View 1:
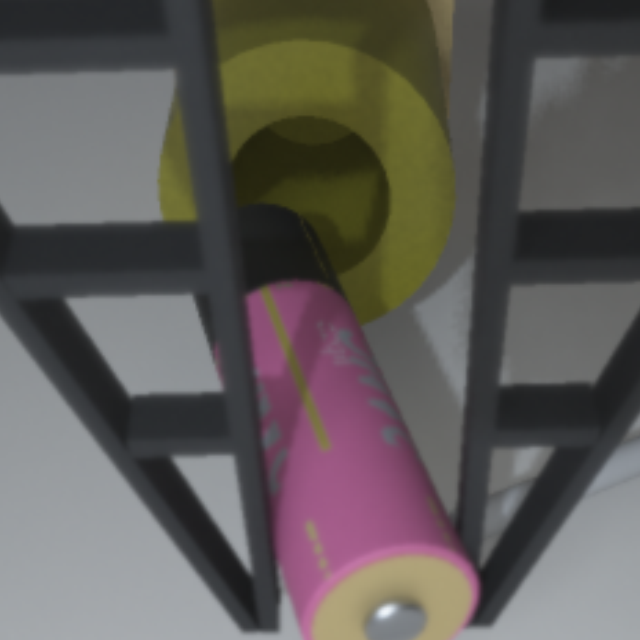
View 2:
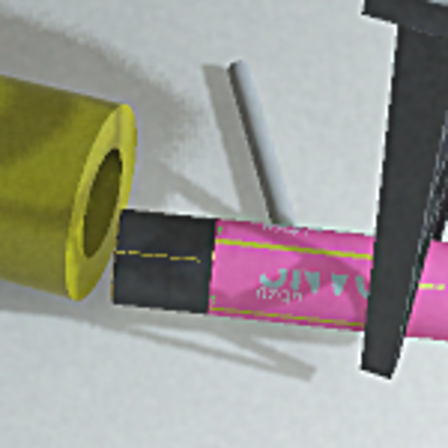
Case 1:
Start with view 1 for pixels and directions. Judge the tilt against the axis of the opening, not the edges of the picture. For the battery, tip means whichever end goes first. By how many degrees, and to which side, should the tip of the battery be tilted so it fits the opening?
15° to the right
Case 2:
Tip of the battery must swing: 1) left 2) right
2
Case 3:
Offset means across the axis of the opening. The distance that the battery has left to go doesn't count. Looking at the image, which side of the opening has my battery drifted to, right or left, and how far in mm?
Left, 5 mm
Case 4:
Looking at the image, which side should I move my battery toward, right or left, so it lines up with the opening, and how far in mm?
Right, 5 mm
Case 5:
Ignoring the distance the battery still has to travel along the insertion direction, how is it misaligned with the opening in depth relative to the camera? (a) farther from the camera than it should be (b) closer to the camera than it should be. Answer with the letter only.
a
